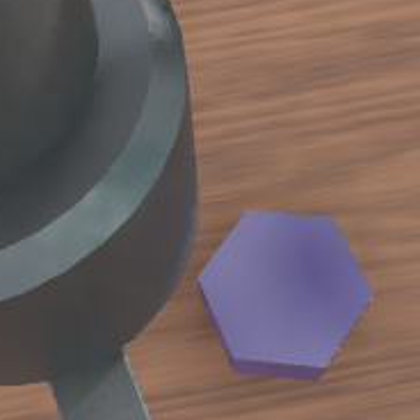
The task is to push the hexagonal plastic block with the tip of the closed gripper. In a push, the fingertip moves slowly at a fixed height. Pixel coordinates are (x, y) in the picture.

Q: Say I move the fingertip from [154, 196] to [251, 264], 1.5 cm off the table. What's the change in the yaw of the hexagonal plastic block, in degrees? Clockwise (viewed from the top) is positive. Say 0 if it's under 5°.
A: 0
